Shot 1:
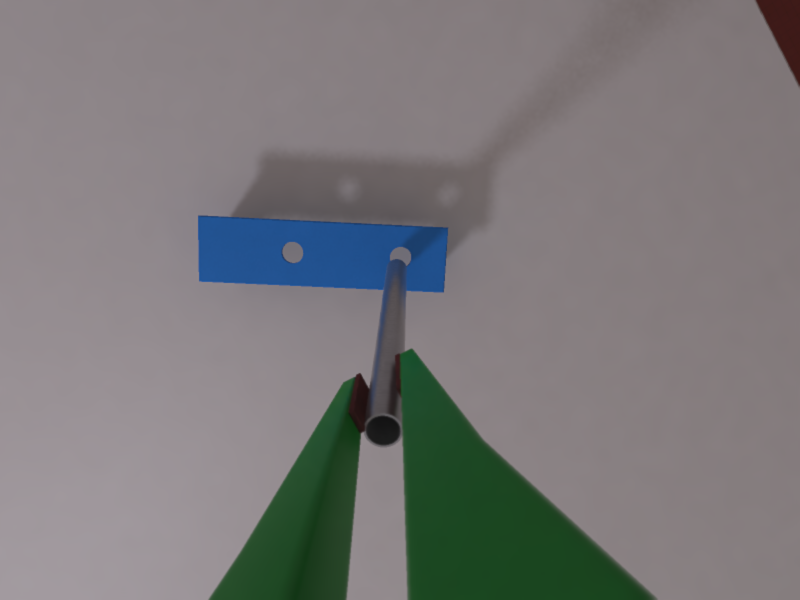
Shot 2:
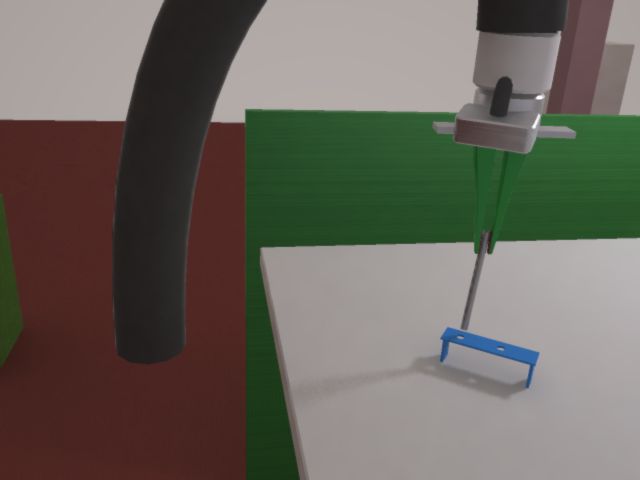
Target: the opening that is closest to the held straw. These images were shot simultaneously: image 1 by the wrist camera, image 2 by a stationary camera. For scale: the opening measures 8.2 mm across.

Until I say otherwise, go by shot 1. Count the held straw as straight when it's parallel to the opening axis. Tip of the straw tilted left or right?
Right
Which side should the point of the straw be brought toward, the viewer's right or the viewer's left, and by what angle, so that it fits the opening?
The viewer's left, 3°
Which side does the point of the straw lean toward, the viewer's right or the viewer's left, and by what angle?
The viewer's right, 3°
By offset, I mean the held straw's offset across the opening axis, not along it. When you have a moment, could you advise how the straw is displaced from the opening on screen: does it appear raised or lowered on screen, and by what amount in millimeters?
Lowered, 3.2 mm
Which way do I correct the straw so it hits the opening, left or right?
right
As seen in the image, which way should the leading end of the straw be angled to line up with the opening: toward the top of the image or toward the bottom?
bottom
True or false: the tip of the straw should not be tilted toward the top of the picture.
True
